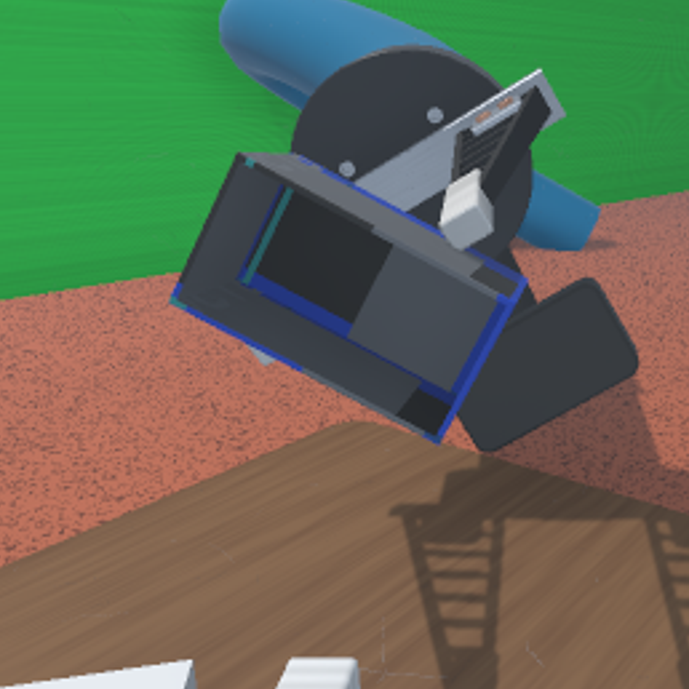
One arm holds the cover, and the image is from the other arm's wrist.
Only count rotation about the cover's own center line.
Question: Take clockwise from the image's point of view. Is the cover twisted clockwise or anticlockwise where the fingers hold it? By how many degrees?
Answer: 31.2° anticlockwise
